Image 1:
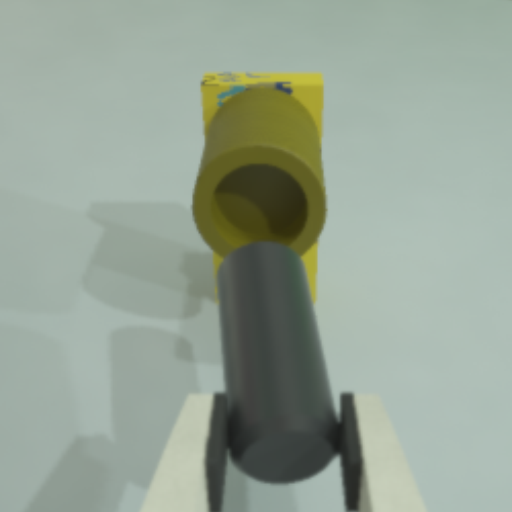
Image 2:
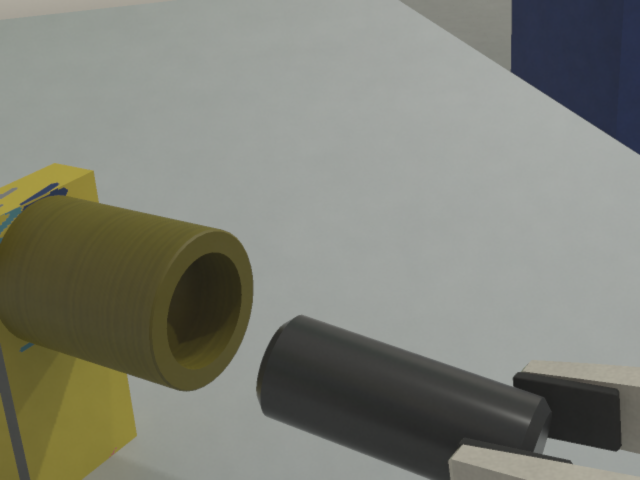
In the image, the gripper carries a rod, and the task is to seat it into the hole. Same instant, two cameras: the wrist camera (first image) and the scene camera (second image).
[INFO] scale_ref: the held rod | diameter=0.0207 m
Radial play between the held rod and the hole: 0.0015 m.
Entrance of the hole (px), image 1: (259, 210)
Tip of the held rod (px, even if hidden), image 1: (260, 272)
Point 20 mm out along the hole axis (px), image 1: (257, 251)
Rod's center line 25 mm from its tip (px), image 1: (272, 351)
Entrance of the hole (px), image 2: (205, 311)
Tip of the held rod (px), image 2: (277, 362)
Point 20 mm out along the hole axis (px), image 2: (290, 333)
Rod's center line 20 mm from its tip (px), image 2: (371, 397)
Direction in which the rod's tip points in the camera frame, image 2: [-0.90, -0.28, 0.34]
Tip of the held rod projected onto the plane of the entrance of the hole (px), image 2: (211, 343)
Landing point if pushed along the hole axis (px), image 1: (262, 239)
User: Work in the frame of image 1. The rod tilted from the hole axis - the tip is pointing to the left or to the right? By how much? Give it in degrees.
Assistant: 7° left
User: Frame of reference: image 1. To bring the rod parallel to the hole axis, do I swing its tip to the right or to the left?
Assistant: Right
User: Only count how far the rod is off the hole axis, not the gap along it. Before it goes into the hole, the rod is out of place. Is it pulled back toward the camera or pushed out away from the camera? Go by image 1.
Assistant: Pushed out
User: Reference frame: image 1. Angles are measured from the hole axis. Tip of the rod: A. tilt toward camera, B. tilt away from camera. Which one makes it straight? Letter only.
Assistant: B
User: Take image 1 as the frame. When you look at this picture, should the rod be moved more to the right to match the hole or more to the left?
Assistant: left
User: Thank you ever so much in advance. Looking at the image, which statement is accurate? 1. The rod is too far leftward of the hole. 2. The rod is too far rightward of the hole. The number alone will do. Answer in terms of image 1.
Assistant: 2
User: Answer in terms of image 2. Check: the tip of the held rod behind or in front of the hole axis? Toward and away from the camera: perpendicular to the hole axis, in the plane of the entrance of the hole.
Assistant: Behind
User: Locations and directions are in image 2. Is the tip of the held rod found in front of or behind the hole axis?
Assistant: Behind
